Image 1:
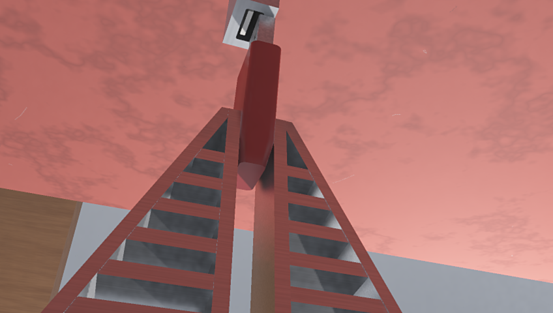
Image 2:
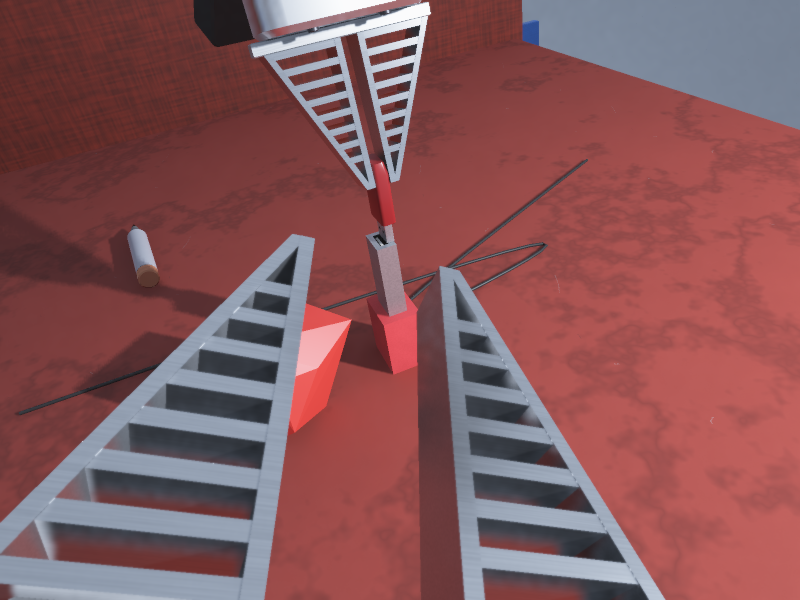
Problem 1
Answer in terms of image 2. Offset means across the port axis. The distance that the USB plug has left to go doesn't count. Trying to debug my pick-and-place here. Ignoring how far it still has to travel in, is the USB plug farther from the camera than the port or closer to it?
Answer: Farther
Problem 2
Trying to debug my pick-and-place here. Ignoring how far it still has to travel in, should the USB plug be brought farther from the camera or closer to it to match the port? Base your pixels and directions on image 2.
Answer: Closer
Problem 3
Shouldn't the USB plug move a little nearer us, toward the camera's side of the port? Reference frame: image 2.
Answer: Yes
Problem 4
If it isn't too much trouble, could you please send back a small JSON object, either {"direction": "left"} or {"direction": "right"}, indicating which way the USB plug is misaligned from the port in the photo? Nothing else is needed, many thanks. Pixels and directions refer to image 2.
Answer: {"direction": "right"}
